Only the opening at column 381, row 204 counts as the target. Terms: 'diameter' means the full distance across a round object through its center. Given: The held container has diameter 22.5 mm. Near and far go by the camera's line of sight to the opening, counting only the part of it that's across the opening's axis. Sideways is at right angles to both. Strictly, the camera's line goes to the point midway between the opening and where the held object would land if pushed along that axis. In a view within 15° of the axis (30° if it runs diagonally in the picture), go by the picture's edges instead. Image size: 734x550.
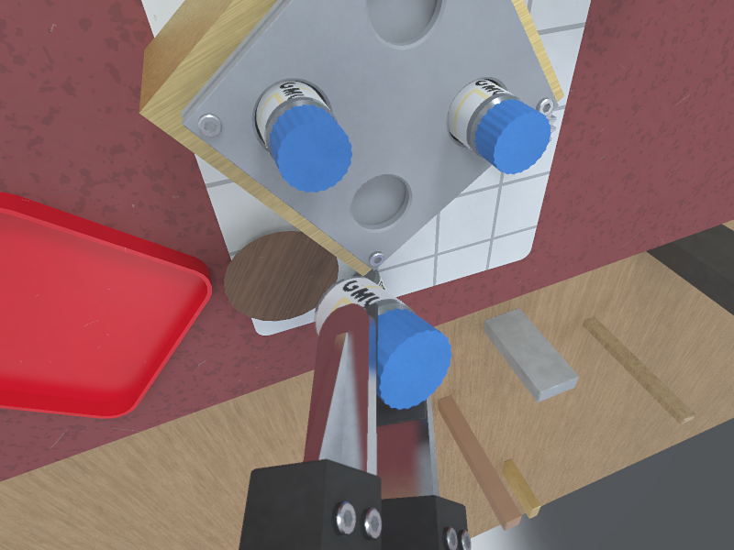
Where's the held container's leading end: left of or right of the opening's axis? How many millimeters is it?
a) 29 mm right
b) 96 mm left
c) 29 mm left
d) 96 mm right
c
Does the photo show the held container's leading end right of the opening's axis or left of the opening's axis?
left
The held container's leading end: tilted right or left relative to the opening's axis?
left
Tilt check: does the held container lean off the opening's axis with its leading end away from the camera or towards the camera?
away
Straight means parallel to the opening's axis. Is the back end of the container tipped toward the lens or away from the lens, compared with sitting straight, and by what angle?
Toward the lens, 8°
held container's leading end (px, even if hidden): (345, 308)
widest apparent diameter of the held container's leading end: 62 px
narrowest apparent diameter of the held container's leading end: 47 px
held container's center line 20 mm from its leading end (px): (382, 340)
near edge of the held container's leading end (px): (329, 289)
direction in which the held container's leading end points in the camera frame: [-0.52, -0.36, 0.77]
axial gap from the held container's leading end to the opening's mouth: 50 mm
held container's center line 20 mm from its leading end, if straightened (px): (368, 359)
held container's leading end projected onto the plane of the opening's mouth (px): (305, 220)
